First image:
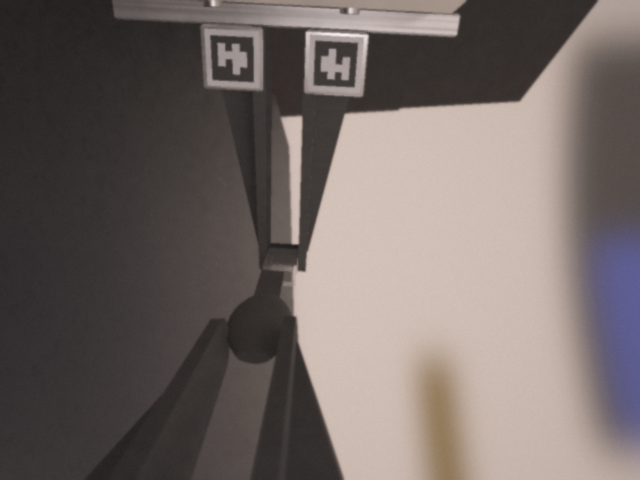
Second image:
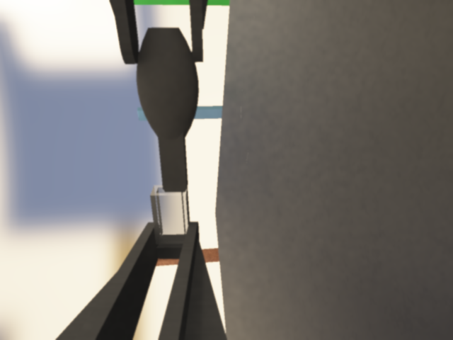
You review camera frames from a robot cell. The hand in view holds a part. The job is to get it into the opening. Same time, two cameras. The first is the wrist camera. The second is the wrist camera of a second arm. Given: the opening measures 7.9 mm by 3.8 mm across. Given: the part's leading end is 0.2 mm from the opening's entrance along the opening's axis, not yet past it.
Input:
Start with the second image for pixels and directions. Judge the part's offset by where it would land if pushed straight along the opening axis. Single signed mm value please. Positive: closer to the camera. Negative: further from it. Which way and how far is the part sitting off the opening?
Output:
1
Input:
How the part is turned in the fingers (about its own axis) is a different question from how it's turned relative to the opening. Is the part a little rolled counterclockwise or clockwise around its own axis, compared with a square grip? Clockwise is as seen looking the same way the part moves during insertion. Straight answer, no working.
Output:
Clockwise
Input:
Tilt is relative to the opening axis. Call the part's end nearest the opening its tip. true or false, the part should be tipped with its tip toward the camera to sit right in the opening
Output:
false
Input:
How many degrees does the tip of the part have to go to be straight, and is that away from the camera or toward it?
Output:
3°, away from the camera
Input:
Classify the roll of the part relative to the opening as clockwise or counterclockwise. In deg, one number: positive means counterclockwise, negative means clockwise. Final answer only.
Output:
-3
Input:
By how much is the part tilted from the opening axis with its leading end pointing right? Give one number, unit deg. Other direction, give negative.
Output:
-1
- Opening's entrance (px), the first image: [279, 276]
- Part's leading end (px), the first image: [272, 274]
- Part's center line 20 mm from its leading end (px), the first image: [266, 302]
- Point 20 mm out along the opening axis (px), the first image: [273, 301]
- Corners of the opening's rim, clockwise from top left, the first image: [267, 270], [291, 271], [291, 281], [267, 280]
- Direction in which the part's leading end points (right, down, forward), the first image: [0.01, -0.34, 0.94]
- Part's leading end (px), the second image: [175, 190]
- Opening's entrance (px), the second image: [169, 190]
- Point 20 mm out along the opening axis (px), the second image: [163, 129]
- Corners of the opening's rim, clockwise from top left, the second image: [158, 187], [182, 187], [181, 192], [155, 193]
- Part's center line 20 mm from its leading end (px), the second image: [171, 128]
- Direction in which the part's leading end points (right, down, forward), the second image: [0.01, 0.93, 0.38]
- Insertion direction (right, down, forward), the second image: [0.01, 0.91, 0.42]
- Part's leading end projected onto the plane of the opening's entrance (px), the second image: [175, 190]
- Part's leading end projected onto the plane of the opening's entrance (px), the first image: [273, 273]
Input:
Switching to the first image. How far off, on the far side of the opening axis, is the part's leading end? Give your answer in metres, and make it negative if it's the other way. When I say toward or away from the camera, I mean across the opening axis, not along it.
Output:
0.000
